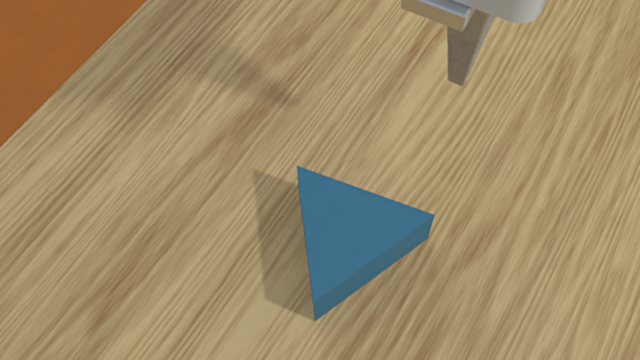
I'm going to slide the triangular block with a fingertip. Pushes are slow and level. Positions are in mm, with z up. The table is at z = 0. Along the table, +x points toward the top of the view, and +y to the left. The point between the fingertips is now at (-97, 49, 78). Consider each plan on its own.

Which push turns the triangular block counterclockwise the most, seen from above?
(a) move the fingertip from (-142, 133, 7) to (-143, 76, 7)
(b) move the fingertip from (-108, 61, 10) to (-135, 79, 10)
(a)
